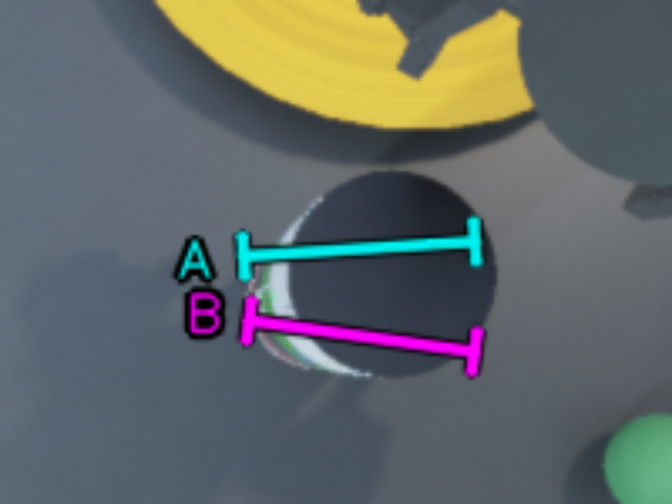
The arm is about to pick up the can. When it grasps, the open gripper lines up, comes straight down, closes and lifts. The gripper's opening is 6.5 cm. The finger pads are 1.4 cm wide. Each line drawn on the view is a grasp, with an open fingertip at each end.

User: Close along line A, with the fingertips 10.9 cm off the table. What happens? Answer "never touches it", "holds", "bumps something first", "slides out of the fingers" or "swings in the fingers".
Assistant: holds
